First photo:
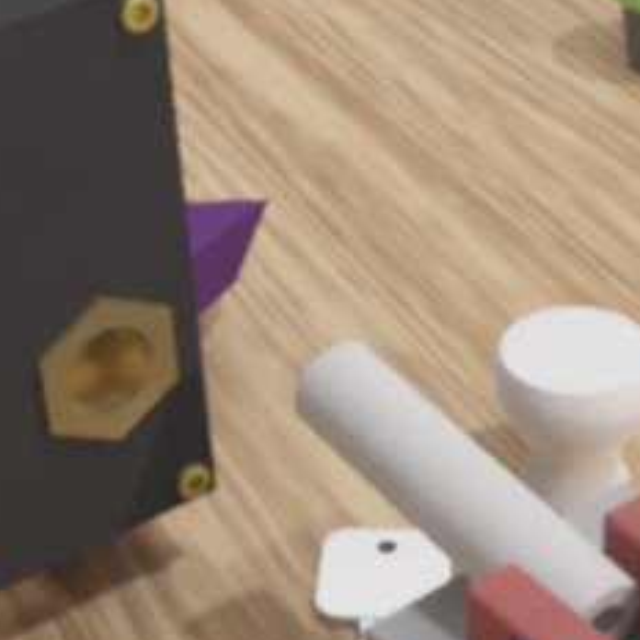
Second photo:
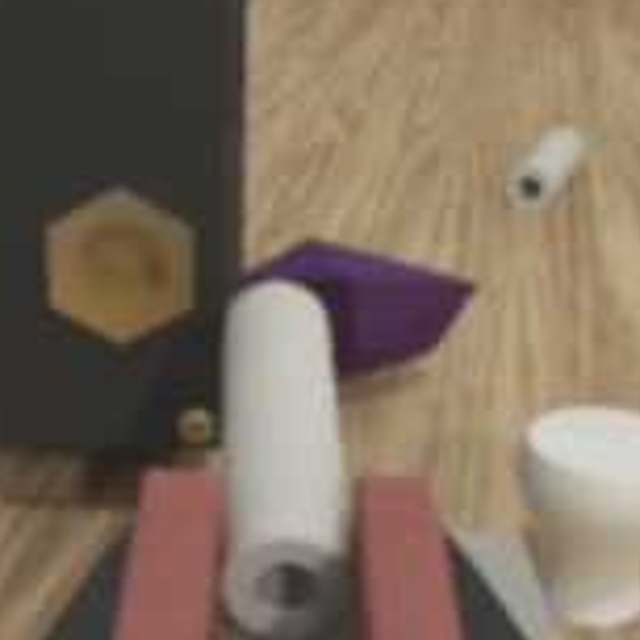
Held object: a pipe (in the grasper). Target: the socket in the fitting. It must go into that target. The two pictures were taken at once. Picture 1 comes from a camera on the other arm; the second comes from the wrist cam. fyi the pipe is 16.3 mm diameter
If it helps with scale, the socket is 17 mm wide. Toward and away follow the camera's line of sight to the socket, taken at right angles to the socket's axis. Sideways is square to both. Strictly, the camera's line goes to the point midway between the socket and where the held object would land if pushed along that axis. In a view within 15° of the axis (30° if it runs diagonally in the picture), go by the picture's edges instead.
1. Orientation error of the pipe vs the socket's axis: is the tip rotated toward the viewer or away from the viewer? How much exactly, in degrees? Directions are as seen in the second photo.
toward, 7 deg

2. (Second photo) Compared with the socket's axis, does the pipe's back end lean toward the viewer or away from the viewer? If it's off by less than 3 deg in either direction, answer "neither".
away

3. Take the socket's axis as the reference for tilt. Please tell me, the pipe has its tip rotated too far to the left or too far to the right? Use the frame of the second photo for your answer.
Too far to the left.

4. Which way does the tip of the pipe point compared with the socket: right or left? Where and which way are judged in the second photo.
Left
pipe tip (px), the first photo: (332, 383)
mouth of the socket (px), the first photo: (111, 370)
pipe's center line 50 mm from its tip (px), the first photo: (531, 563)
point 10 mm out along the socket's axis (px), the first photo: (140, 398)
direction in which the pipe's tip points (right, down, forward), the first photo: [-0.57, -0.50, 0.65]
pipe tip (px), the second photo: (276, 328)
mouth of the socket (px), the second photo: (119, 267)
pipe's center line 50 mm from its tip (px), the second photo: (283, 513)
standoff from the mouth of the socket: 26 mm
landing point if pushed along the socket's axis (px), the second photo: (277, 274)
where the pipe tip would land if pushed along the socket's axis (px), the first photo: (247, 315)

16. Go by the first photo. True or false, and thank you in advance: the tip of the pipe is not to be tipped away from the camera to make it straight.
False

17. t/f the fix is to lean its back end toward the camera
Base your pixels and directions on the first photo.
true
